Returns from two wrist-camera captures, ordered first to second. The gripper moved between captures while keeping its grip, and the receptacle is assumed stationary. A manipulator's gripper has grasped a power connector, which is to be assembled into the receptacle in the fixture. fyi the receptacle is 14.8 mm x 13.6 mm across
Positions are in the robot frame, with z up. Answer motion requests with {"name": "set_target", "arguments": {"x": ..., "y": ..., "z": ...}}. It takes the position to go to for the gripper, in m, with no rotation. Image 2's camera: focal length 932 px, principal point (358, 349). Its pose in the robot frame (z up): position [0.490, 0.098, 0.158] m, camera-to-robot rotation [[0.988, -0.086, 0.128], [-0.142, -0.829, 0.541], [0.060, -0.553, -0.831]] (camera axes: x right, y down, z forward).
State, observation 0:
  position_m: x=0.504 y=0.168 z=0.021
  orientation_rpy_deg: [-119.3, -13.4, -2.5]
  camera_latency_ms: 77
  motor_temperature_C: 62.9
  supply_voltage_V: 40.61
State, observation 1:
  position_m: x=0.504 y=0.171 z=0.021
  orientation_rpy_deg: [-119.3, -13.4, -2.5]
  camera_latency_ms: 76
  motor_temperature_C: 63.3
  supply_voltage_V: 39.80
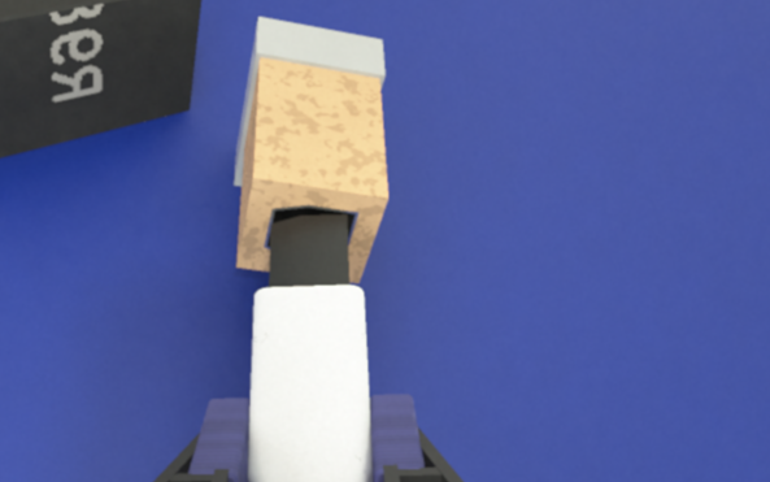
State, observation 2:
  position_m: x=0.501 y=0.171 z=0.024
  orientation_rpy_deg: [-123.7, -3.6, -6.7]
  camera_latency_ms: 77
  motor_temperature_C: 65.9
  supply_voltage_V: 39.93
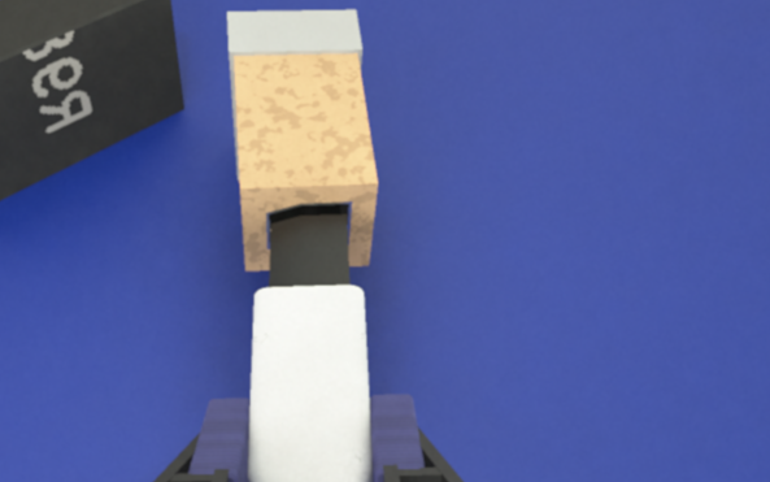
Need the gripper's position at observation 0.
x=0.504 y=0.168 z=0.021
